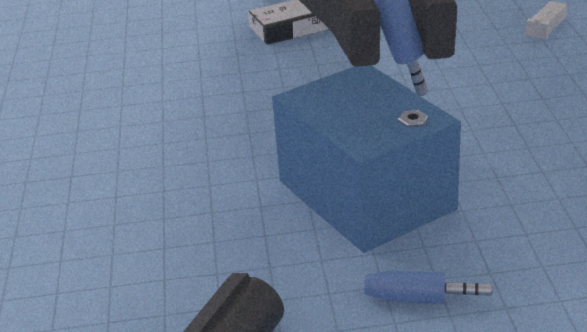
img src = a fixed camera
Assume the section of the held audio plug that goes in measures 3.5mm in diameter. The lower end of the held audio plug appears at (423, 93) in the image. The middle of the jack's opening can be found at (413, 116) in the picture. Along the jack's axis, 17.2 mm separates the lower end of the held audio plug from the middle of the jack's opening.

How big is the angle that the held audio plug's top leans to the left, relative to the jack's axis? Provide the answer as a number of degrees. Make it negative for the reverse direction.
17
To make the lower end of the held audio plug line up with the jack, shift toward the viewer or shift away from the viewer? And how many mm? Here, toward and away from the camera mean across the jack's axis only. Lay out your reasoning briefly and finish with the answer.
Tip at (423, 93), jack at (413, 116)
Gap along the axis ≈ 17.2 mm
Pushed straight in, it lands at (423, 143)
Its miss has a component of 26.5 px toward the viewer
Scale that way ≈ 1.66 px/mm
Offset = 26.5 / 1.66 = 16.0 mm
Answer: away, 16.0 mm
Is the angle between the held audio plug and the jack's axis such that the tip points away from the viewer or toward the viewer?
away
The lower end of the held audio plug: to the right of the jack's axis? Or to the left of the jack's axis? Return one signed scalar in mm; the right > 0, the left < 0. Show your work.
Tip at (423, 93), jack at (413, 116)
Gap along the axis ≈ 17.2 mm
Pushed straight in, it lands at (423, 143)
Its miss has a component of 10.0 px to the right
Scale that way ≈ 3.22 px/mm
Offset = 10.0 / 3.22 = 3.1 mm
Answer: 3.1
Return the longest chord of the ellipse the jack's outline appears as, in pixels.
13 px
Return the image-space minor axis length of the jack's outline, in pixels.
6 px
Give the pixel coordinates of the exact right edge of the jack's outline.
(419, 116)
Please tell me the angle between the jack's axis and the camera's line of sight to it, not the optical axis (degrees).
60°
